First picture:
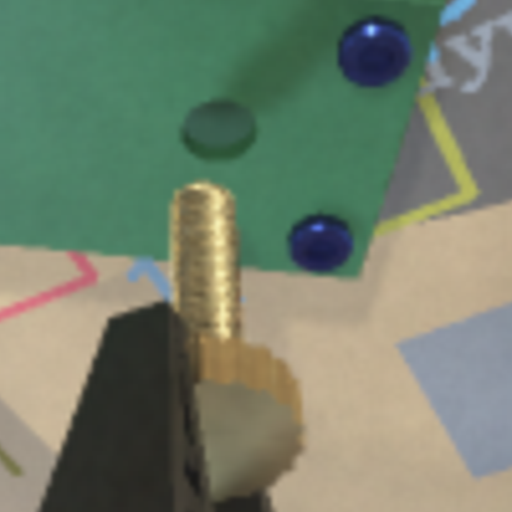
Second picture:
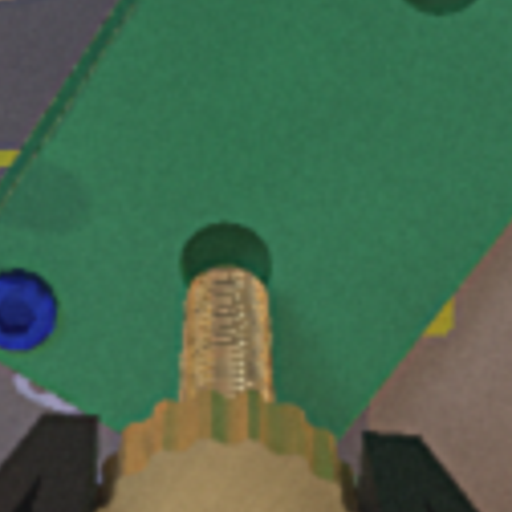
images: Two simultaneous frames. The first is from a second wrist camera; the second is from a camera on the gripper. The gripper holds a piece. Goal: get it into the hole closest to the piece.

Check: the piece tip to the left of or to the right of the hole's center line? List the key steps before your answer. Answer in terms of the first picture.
Tip at (203, 205), hole at (219, 131)
Gap along the axis ≈ 10.2 mm
Pushed straight in, it lands at (200, 138)
Its miss has a component of 19.1 px to the left
Scale that way ≈ 10.39 px/mm
Offset = 19.1 / 10.39 = 1.8 mm
=> Left

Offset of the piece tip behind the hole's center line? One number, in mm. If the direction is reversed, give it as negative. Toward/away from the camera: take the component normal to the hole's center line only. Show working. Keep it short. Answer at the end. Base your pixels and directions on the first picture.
The first picture: tip at (203, 205), hole at (219, 131)
The second picture: tip at (226, 301), hole at (225, 265)
Let g be the gap along the axis, d the offset away from the first picture's camera, and s the offset to the right in the first picture
s ≈ -1.8 mm
In the first picture it looks 6.6 mm out along the axis: 0.6 g + 0.8 d + 0.01 s = 6.6
In the second picture it looks 0.1 mm across the axis (right is positive): -0.93 d - 0.38 s = 0.1
Solving: g = 10.2 mm, d = 0.6 mm
=> 0.6
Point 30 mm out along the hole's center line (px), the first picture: (231, 353)
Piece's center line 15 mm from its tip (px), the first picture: (207, 319)
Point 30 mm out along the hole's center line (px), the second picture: (225, 489)
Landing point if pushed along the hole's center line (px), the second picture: (226, 242)
